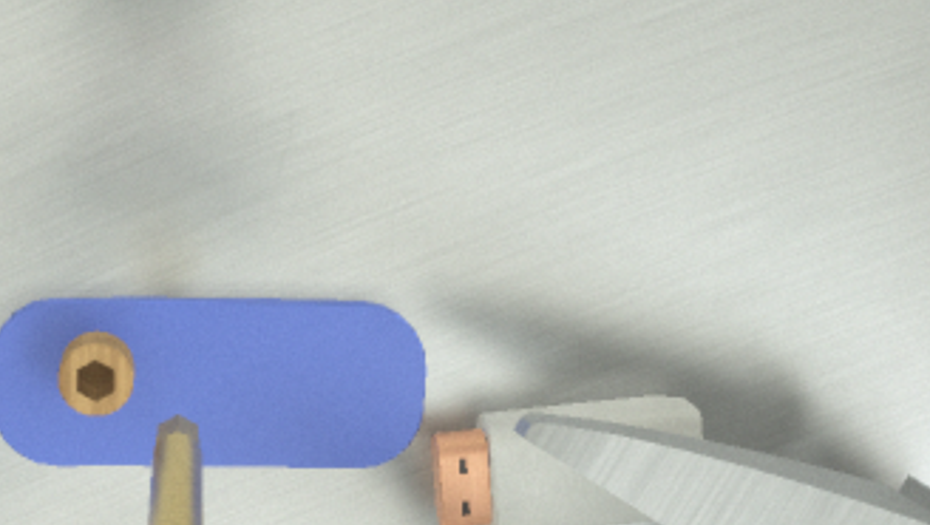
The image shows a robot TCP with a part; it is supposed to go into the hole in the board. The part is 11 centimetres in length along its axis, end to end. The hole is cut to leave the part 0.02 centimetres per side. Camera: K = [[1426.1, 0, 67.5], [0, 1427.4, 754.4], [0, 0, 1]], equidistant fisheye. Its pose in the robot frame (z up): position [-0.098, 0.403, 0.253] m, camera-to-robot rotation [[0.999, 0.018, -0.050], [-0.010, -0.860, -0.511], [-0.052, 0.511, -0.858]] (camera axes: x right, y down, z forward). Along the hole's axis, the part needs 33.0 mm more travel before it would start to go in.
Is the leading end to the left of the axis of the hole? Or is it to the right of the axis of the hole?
right
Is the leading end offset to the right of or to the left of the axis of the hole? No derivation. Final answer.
right
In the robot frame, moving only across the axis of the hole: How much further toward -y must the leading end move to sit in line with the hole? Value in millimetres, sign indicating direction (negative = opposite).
0.8
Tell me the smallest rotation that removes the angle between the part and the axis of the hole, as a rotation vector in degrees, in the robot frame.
[0, 2, 0]
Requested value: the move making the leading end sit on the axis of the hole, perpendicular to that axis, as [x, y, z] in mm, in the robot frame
[-13.6, -0.8, 0.0]
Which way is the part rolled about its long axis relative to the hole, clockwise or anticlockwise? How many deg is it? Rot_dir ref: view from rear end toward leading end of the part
0°
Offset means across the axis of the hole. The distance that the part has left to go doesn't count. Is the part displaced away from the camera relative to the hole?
No
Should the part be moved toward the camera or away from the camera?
away from the camera
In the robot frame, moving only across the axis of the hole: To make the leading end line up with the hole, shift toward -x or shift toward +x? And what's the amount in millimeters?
-x, 13.6 mm
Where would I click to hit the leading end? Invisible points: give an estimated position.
[178, 435]
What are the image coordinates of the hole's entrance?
[95, 380]
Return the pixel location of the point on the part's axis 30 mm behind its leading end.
[176, 504]
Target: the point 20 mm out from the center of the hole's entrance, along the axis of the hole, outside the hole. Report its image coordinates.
[91, 414]
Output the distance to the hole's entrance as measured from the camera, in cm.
24.9 cm
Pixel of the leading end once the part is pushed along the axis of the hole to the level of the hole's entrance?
[174, 377]
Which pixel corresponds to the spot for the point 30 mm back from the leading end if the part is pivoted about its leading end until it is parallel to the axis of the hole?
[182, 505]
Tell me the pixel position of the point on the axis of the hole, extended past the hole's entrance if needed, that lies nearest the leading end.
[88, 439]
